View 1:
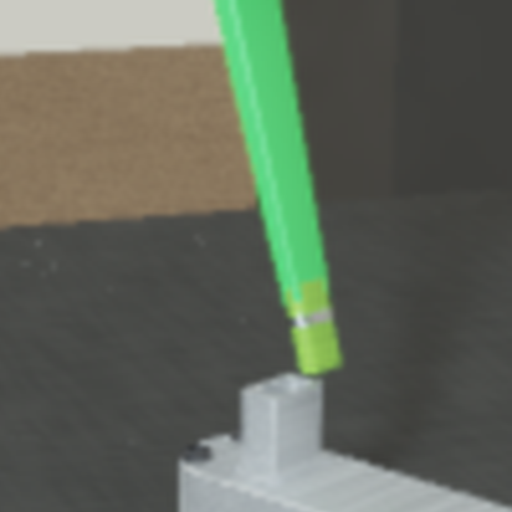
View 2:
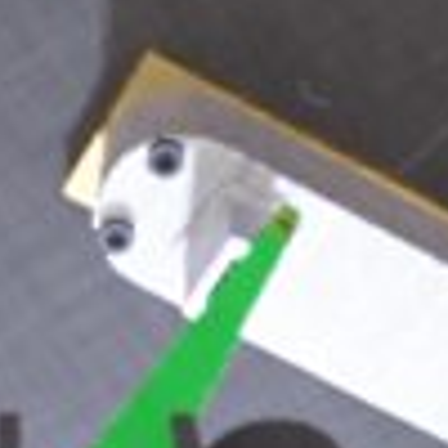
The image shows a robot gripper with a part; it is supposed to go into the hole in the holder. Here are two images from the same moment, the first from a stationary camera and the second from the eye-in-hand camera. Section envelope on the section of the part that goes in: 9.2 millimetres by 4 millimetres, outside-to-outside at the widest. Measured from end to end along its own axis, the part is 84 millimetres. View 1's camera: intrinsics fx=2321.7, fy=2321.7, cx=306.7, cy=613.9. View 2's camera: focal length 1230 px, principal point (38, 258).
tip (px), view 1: (322, 369)
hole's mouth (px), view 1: (283, 386)
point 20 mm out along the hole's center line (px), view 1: (285, 277)
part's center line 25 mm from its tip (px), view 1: (293, 232)
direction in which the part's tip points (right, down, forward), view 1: [0.20, 0.96, 0.18]
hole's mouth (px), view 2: (232, 288)
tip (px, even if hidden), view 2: (277, 233)
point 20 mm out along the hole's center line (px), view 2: (241, 369)
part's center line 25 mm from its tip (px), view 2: (239, 292)
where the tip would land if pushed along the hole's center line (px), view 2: (277, 230)
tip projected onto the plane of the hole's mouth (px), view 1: (321, 374)

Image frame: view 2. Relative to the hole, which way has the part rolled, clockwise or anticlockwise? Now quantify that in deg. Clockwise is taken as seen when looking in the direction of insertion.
0°

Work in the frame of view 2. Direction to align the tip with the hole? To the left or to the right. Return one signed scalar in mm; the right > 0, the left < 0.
-6.9

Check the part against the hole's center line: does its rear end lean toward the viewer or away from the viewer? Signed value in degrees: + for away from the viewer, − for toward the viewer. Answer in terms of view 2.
-13

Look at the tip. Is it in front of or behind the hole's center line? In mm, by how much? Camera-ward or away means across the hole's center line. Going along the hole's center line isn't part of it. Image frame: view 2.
7.5 mm in front
